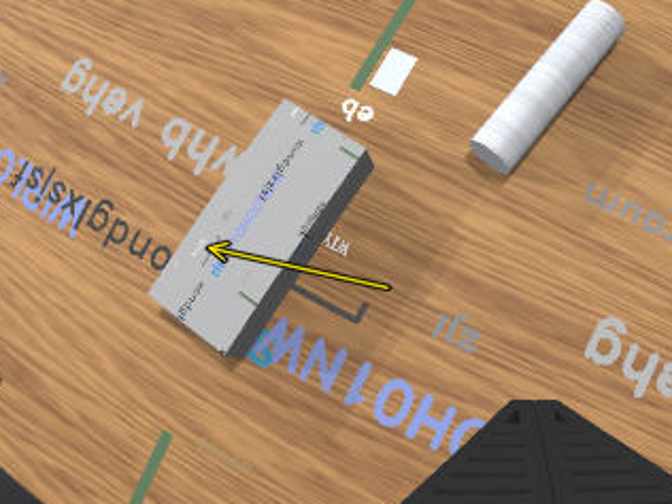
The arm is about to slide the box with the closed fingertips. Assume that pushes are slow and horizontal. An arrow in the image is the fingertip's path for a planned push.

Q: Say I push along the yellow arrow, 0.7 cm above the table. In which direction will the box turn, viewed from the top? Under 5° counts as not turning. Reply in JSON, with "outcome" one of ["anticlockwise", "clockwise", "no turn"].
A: {"outcome": "clockwise"}
